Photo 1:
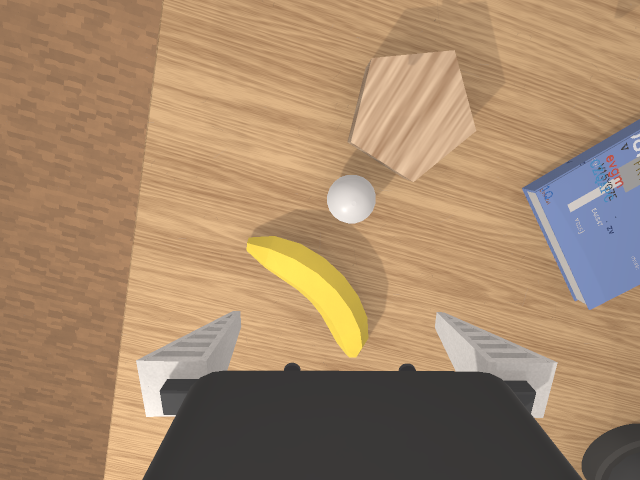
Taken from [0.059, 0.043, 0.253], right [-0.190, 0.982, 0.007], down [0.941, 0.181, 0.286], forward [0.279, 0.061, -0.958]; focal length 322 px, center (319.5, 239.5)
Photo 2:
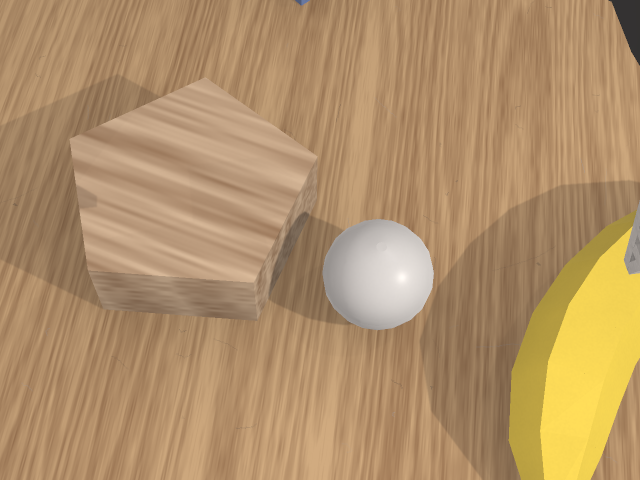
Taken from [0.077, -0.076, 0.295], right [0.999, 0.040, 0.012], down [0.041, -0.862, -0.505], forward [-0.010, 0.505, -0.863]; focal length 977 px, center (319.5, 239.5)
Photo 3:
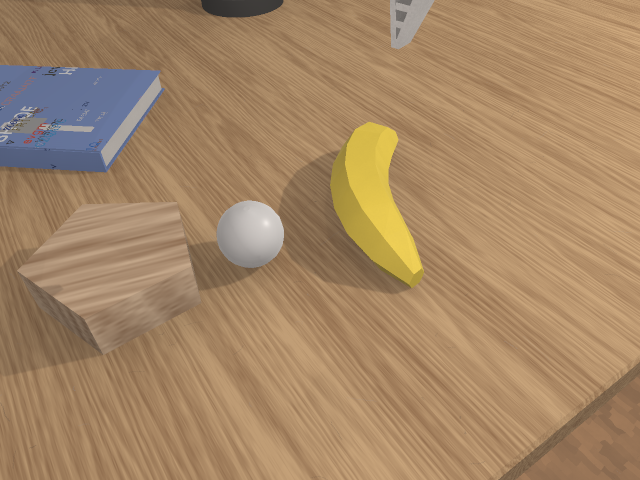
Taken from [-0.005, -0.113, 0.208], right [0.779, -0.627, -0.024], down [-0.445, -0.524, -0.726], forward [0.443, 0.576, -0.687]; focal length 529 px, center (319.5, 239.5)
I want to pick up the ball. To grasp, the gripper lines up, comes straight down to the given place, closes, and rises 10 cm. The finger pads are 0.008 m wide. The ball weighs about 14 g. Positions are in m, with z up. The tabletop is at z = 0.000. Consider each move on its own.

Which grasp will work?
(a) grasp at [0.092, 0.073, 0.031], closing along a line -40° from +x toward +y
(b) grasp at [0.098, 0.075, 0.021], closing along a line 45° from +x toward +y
(b)

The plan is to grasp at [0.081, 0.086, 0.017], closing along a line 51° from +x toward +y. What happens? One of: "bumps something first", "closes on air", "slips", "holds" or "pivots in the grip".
slips

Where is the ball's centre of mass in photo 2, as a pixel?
[377, 274]

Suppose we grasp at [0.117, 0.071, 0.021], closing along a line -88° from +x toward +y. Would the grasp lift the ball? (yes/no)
no

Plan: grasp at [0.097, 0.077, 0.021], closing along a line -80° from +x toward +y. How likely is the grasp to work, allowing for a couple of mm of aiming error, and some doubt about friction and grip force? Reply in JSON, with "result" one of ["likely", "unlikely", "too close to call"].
{"result": "likely"}

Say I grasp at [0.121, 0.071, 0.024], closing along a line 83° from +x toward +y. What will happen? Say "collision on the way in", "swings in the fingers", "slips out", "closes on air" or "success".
closes on air

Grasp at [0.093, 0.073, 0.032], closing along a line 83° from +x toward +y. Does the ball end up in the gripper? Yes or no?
No

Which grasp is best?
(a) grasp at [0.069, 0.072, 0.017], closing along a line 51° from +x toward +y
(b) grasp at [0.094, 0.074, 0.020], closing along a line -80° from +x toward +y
(b)
